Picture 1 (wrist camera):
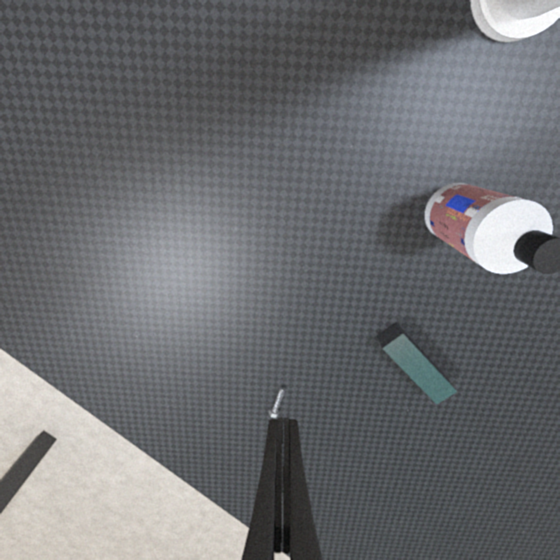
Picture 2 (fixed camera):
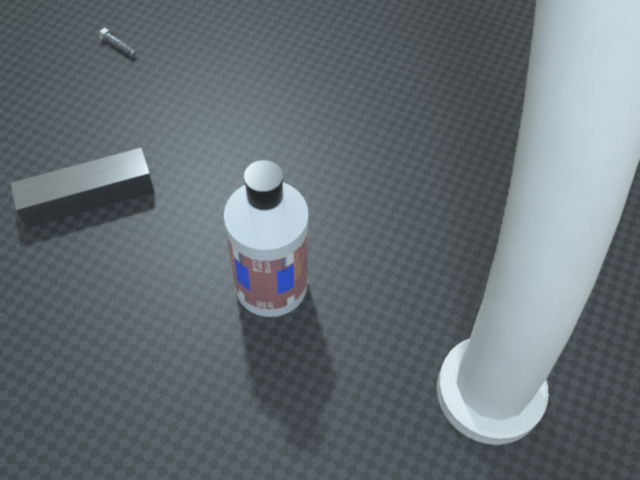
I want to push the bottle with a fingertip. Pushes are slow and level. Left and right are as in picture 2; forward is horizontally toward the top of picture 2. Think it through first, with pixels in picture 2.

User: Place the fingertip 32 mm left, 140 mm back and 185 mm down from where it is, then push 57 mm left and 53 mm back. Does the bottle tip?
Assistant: Center of mass: (268, 245)
Path: (326, 143) to (249, 198)
The push is 152 mm up, and the edge of the base is 33 mm past the center of mass.
Tipping takes table friction over about 0.2, and most tables have more.
Answer: Yes
